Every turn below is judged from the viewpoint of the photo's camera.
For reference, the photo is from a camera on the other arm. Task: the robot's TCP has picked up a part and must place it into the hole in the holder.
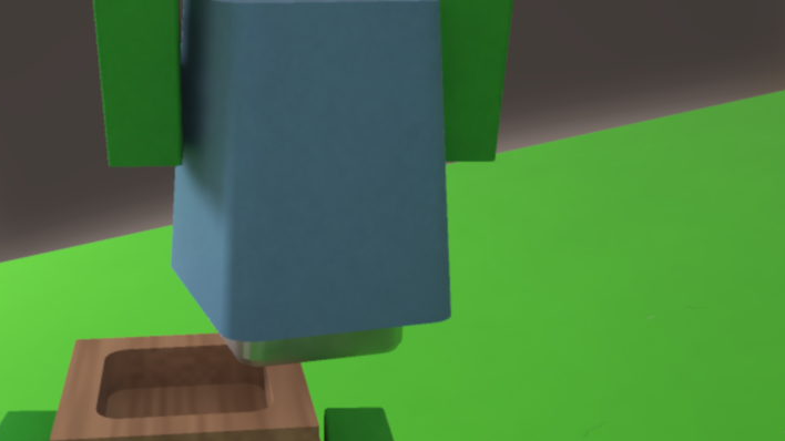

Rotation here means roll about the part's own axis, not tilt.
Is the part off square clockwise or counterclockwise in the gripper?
Counterclockwise
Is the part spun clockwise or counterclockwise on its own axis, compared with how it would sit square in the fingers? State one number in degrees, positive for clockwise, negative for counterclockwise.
-13
